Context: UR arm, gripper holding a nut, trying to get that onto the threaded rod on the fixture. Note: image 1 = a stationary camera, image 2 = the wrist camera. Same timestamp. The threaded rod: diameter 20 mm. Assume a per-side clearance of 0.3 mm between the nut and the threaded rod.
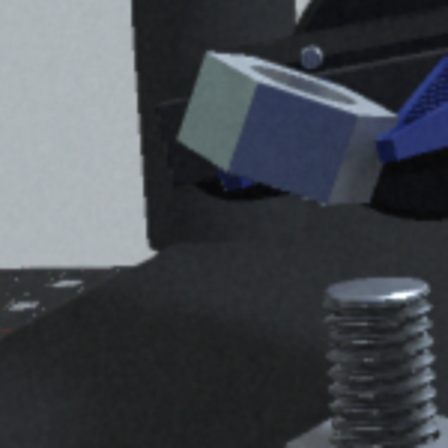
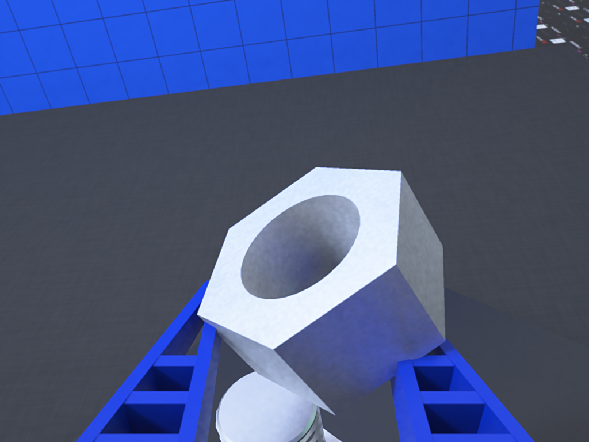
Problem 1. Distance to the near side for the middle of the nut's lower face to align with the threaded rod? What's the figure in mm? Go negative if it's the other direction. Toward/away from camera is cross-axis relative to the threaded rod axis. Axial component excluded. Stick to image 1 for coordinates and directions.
4

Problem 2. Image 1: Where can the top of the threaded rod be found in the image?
(375, 286)

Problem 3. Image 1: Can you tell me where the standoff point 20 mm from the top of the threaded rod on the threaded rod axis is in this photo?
(369, 178)

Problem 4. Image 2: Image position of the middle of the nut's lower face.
(350, 311)

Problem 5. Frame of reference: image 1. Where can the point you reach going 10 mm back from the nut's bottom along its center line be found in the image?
(291, 121)

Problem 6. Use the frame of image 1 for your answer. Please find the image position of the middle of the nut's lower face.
(273, 172)

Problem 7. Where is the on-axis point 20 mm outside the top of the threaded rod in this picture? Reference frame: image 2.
(246, 330)

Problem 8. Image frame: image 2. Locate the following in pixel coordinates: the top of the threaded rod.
(266, 406)

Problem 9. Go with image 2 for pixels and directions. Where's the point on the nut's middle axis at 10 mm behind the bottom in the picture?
(320, 273)

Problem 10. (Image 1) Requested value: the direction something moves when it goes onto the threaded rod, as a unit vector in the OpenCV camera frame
[0.06, 0.99, 0.15]

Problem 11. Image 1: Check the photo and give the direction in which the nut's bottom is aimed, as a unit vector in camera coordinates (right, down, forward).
[-0.33, 0.93, 0.17]

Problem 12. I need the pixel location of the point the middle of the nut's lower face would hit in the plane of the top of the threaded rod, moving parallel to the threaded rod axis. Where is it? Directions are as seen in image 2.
(359, 396)

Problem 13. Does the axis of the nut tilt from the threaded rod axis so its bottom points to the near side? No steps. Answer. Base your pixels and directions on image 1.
No

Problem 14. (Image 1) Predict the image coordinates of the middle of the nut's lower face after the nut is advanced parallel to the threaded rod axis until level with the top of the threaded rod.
(281, 289)

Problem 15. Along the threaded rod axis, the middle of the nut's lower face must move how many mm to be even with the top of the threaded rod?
22 mm

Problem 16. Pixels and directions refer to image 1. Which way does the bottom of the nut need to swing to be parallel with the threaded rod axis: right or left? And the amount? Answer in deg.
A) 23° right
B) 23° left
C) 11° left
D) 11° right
A

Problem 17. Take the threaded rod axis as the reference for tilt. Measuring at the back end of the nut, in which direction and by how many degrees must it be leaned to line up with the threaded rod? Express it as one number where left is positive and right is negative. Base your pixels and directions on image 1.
+23°

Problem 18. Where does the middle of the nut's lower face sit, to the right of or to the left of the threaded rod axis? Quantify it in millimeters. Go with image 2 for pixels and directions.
18 mm right
